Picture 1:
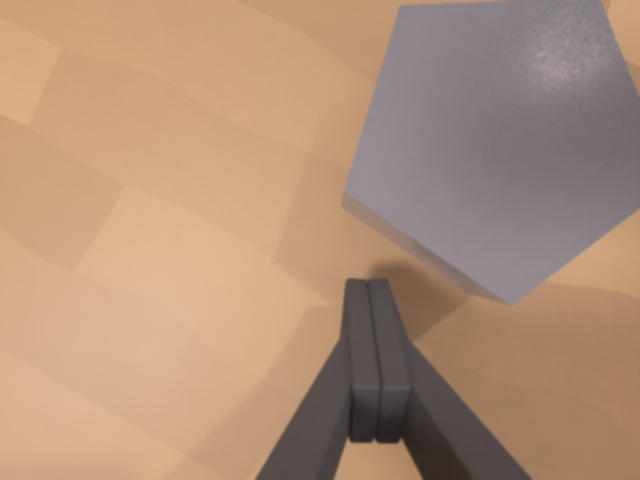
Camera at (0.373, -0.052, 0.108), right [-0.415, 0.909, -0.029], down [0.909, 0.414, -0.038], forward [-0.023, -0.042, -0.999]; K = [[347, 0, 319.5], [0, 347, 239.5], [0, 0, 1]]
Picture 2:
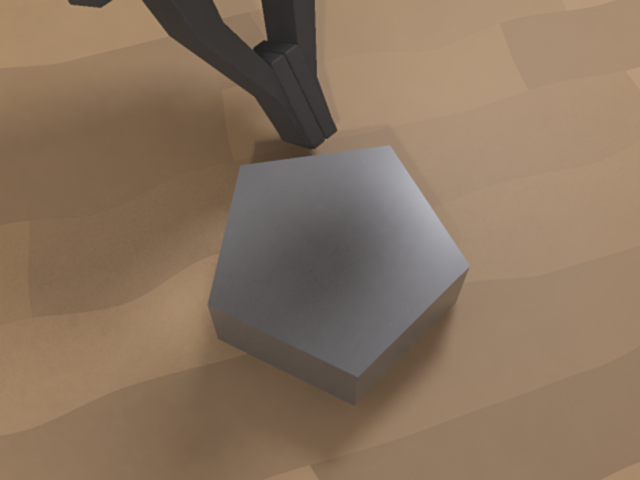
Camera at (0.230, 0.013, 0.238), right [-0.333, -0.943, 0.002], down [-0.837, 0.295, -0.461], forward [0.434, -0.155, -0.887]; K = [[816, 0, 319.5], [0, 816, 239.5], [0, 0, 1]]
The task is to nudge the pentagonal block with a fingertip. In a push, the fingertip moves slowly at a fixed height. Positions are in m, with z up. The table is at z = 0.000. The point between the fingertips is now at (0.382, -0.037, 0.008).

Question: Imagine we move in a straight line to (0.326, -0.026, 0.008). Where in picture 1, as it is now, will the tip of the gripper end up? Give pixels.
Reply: (480, 142)

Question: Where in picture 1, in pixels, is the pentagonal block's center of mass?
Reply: (479, 151)

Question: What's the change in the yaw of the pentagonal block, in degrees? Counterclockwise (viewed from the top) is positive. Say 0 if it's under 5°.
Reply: 0

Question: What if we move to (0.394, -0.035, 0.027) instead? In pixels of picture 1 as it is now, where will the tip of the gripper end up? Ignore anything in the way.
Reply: (359, 370)

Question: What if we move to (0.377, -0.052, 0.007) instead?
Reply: (324, 268)

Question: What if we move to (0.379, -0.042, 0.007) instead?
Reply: (350, 287)
